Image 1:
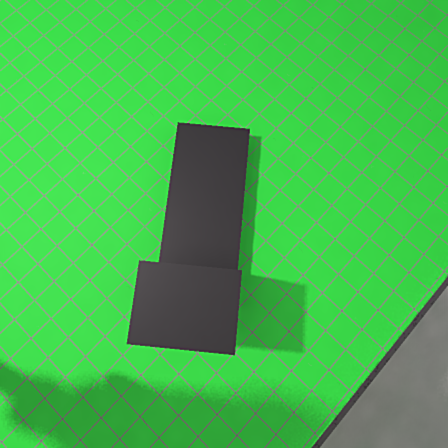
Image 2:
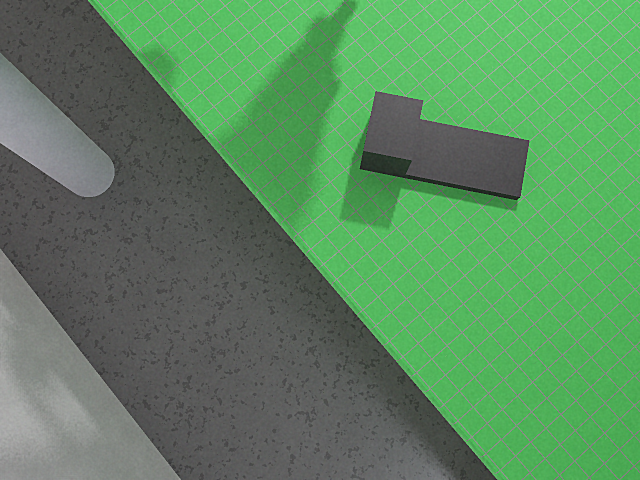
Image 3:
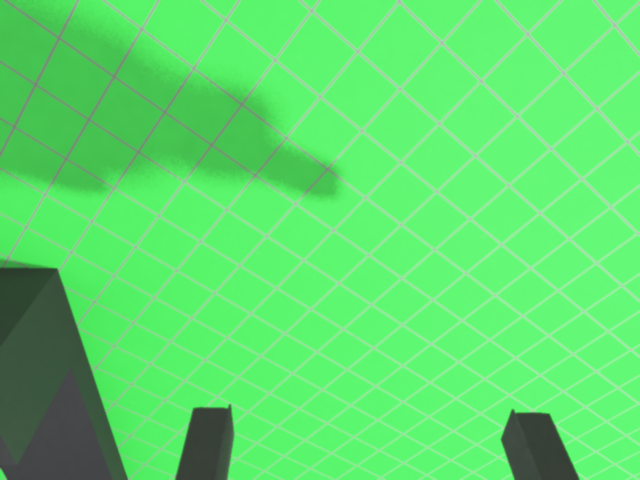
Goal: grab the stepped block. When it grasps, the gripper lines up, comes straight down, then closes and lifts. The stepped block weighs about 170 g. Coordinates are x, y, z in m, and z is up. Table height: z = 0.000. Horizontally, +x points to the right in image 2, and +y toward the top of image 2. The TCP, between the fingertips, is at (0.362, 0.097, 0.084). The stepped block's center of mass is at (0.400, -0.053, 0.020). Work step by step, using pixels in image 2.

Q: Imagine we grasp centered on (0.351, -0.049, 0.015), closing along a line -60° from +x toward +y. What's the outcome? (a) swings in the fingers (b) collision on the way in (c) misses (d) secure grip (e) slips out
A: Open fingertips: (343, 113) and (379, 171)
Their height above the table: 0.015 m
Way in: a finger hits the stepped block at (388, 155).
Answer: b
